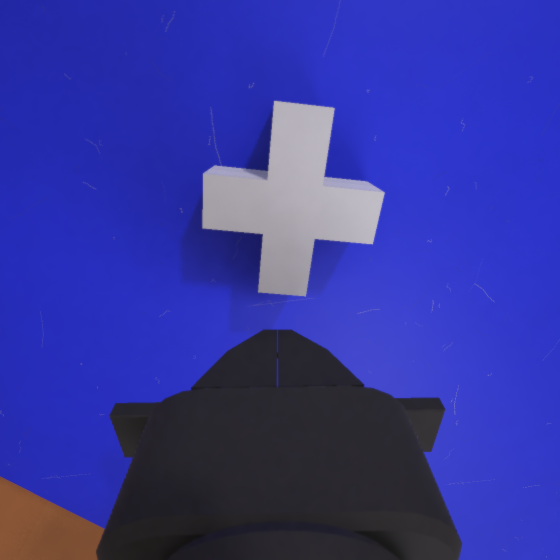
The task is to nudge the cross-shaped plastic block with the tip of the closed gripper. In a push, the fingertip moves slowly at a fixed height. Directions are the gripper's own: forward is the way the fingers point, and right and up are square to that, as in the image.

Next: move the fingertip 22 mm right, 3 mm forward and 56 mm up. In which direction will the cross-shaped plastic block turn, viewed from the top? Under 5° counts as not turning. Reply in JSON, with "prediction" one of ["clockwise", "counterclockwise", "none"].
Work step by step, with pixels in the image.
The push goes from [277, 334] to [329, 221].
In the image, it goes mostly up.
The center of mass is at [290, 203].
The push's line passes right of the center of mass.
Pushing up, right of the center of mass, turns it counterclockwise.
Answer: {"prediction": "counterclockwise"}

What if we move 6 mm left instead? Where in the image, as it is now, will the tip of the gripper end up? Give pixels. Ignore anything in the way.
[265, 334]

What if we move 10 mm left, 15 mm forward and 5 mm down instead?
[257, 323]
